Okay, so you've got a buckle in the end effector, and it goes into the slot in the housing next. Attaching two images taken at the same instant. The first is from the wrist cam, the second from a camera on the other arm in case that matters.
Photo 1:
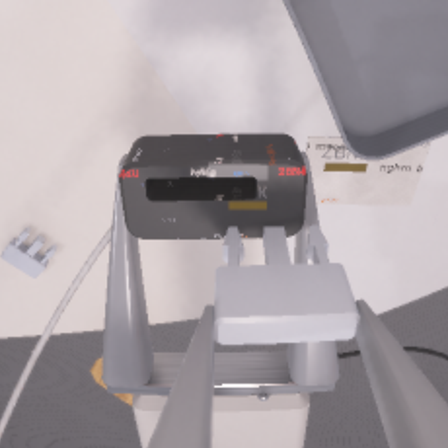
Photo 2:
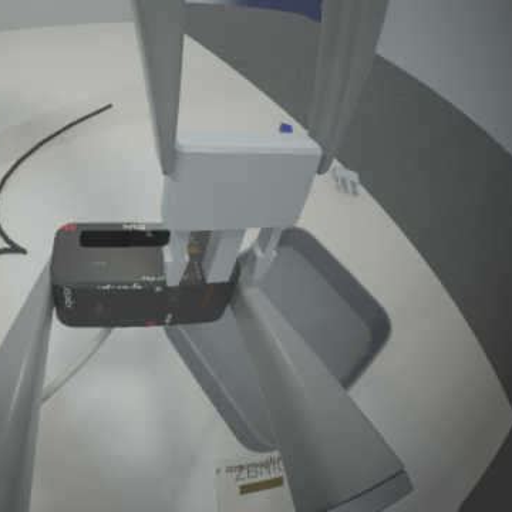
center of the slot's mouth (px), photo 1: (201, 189)
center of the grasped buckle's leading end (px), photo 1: (273, 234)
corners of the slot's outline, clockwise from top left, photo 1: (144, 178), (257, 176), (257, 199), (147, 201)
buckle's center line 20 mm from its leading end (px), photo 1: (279, 275)
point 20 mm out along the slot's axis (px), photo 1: (197, 226)
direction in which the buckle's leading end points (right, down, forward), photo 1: [-0.02, -0.49, 0.87]
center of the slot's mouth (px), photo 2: (133, 238)
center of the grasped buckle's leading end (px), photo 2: (214, 274)
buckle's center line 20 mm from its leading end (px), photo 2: (231, 219)
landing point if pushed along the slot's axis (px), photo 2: (214, 275)
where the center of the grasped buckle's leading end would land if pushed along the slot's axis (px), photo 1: (273, 234)
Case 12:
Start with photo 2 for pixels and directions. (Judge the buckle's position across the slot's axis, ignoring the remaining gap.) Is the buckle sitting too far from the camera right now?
No
